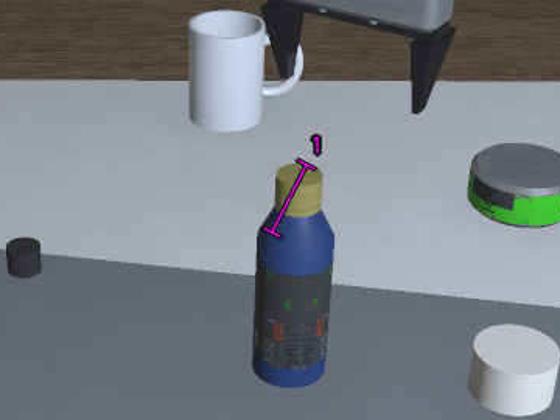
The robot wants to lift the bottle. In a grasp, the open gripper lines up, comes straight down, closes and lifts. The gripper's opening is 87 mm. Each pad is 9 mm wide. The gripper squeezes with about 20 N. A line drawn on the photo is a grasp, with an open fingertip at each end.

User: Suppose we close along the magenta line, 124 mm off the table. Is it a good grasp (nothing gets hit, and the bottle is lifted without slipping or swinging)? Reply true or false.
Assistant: true
